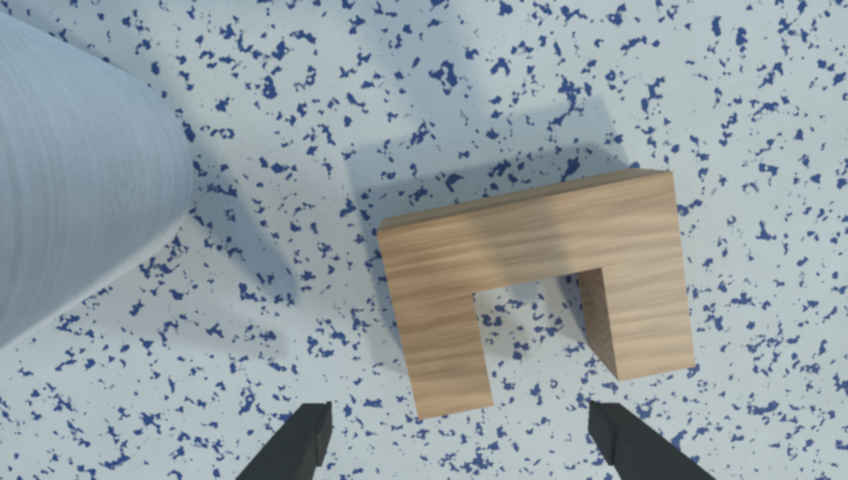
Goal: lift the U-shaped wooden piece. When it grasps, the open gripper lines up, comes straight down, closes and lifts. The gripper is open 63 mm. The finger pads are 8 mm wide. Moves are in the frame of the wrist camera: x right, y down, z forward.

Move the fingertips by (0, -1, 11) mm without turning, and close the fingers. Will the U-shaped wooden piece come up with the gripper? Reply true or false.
true
